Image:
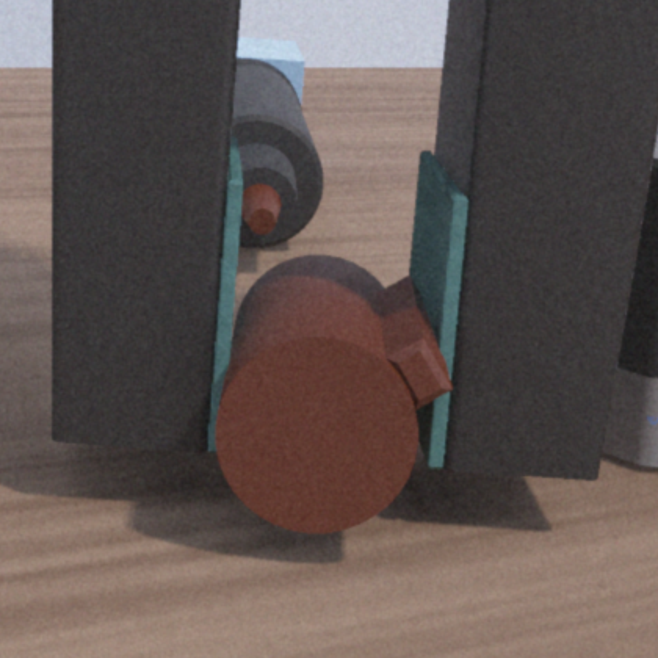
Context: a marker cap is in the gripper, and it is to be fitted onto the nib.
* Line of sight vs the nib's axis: 9.3°
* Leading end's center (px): (317, 336)
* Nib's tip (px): (262, 221)
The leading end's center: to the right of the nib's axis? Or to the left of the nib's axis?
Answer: Right
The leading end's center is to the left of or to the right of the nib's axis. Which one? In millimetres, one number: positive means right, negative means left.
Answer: +2
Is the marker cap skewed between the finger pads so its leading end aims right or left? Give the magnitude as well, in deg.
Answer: 3.0° right
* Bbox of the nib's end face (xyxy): [249, 208, 275, 234]
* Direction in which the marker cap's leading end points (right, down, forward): [0.08, -0.19, 0.98]
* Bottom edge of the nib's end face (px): (262, 234)
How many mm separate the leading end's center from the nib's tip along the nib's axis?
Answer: Hard to tell from nearly end-on: about 39 to 62 mm. A look from the side would help.
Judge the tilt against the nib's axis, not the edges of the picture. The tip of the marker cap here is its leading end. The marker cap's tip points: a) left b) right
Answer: b
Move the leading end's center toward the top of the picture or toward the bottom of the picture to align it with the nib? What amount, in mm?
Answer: 1 mm down
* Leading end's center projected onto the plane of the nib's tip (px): (288, 215)
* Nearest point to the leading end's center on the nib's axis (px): (282, 343)
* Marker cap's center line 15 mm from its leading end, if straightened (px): (328, 384)
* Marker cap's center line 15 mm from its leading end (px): (316, 382)
